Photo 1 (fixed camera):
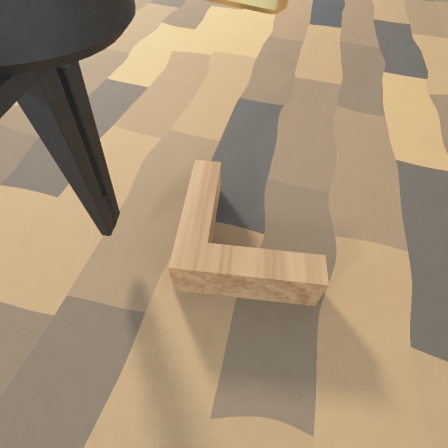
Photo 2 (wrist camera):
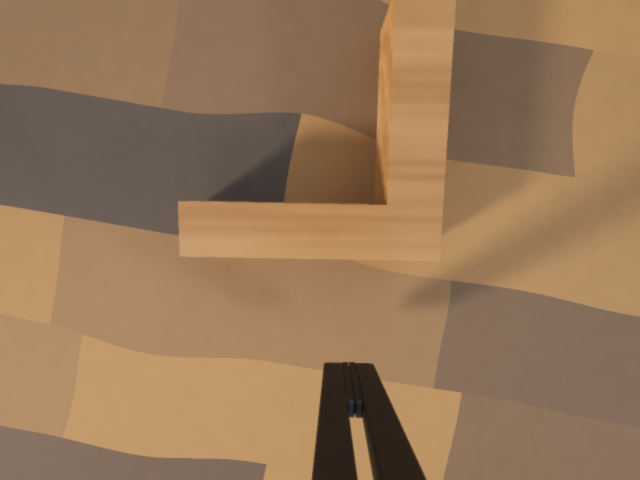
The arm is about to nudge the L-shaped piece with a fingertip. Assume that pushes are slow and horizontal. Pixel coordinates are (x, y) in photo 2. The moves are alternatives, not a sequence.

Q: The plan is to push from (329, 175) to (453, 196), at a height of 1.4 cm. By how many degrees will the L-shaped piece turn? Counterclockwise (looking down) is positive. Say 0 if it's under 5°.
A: 0

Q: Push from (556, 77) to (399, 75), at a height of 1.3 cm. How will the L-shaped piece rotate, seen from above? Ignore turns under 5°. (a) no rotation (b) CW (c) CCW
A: c

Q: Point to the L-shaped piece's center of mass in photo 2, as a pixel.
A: (352, 179)
